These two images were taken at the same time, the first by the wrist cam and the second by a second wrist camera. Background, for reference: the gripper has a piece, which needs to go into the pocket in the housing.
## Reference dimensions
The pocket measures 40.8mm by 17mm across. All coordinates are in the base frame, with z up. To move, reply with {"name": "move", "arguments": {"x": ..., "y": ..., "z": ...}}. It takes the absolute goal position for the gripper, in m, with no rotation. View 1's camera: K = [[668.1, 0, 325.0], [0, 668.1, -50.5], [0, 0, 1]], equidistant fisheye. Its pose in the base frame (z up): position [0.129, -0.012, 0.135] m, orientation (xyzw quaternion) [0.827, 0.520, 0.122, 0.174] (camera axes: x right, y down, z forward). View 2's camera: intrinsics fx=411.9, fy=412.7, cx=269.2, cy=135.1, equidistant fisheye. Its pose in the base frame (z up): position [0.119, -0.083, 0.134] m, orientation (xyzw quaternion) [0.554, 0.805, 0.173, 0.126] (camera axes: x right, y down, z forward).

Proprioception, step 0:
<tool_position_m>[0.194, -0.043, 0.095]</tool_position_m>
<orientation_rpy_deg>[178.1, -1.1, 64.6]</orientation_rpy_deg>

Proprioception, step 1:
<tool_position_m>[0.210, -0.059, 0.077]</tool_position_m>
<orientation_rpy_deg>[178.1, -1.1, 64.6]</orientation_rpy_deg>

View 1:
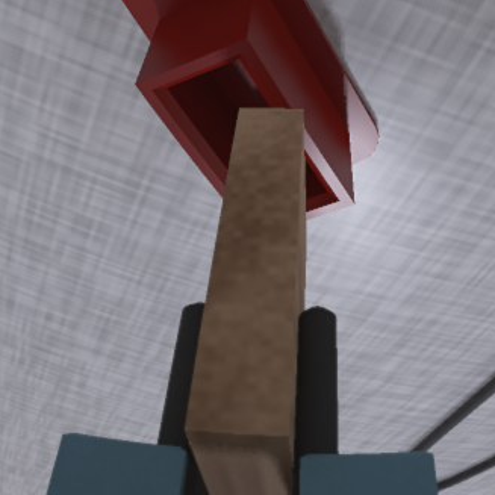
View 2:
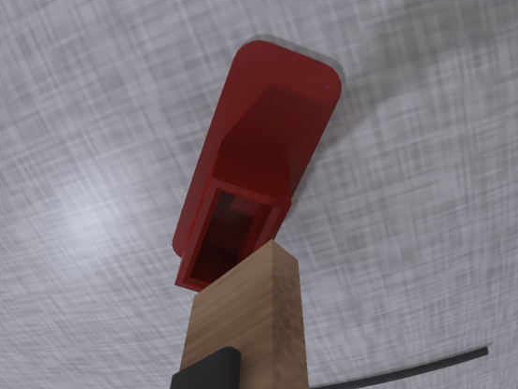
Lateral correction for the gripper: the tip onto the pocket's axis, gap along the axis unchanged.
{"name": "move", "arguments": {"x": 0.210, "y": -0.066, "z": 0.077}}
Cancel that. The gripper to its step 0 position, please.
{"name": "move", "arguments": {"x": 0.194, "y": -0.043, "z": 0.095}}
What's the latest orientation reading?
[178.1, -1.1, 64.6]
